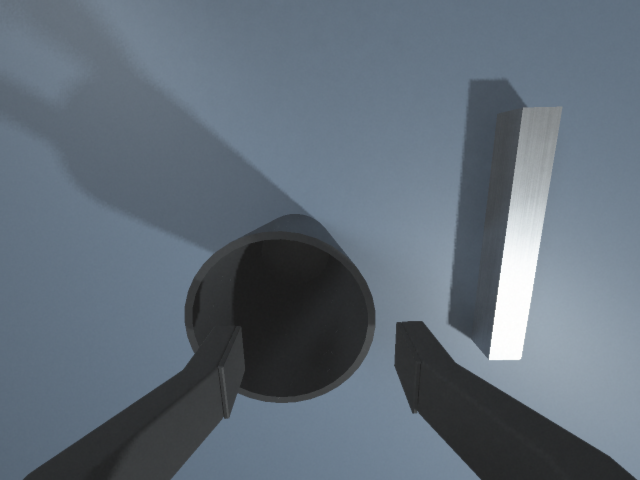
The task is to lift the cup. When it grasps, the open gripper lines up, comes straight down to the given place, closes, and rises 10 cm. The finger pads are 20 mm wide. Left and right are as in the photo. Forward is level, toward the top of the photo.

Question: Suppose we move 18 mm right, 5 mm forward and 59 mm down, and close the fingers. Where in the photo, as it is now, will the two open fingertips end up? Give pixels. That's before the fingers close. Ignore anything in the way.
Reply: [295, 281] and [401, 279]

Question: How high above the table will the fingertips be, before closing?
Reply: 69 mm

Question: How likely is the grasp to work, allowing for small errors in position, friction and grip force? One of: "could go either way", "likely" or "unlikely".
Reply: likely

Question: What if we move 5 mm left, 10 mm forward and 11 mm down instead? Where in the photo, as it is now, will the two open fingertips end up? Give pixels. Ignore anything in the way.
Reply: [236, 312] and [379, 308]

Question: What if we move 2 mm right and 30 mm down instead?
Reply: [260, 312] and [383, 308]
